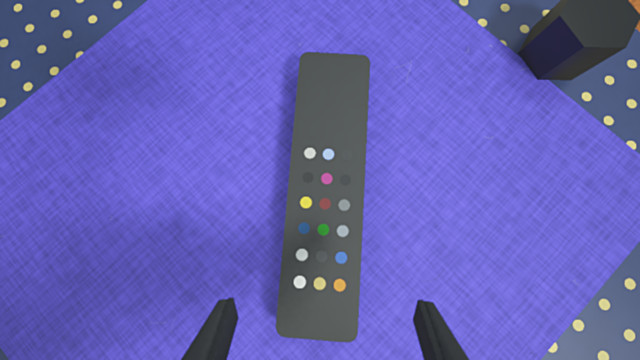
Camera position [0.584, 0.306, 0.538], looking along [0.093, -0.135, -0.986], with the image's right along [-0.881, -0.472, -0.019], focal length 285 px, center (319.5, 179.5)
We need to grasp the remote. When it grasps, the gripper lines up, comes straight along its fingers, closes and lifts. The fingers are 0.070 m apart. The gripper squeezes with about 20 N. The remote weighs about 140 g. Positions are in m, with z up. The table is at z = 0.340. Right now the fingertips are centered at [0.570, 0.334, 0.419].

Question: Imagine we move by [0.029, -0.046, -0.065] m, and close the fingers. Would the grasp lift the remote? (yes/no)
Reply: yes

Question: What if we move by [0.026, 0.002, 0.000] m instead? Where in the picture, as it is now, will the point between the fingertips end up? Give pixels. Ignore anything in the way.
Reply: [265, 280]

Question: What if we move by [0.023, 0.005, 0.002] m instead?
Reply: [268, 291]

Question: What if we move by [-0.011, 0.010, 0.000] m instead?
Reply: [337, 348]
